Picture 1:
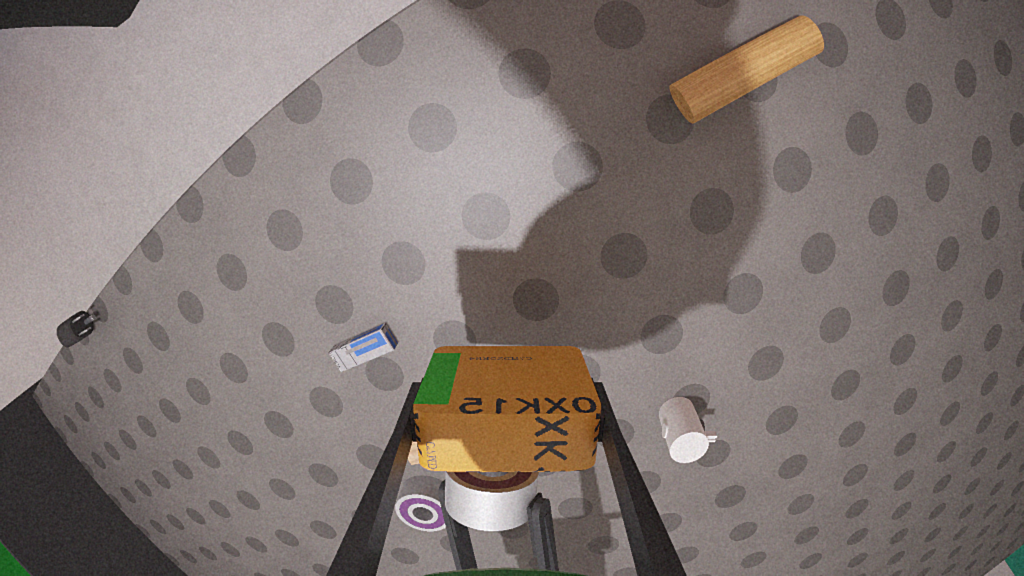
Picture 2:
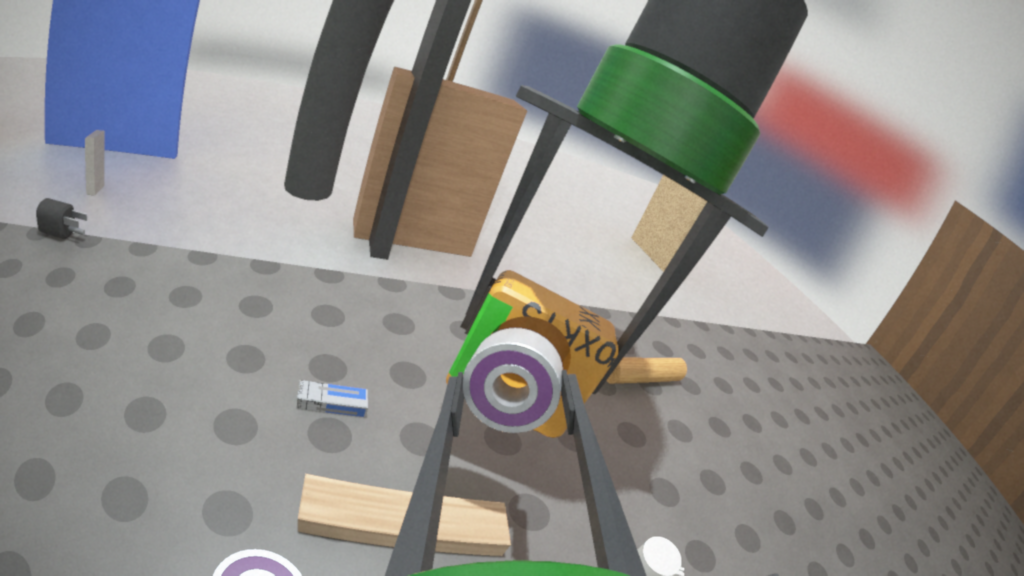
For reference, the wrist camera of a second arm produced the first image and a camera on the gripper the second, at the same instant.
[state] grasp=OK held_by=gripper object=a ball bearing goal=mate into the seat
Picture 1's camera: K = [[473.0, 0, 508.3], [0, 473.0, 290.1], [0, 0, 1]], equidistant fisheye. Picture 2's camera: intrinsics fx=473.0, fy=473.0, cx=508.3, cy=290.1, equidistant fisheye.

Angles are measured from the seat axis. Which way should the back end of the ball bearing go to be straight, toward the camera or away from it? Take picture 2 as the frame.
Away from the camera, by 7°.
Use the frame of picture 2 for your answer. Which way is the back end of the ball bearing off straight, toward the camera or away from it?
Toward the camera, by 7°.
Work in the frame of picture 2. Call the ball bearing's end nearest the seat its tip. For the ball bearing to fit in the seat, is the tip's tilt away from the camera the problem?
Yes
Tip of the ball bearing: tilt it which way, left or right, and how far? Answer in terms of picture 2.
2° to the left
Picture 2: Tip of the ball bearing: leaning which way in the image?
Right
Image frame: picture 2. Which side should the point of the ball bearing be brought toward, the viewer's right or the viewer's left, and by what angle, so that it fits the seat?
The viewer's left, 2°
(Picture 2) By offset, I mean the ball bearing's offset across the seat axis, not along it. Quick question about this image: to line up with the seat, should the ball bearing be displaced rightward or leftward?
It should be displaced rightward.
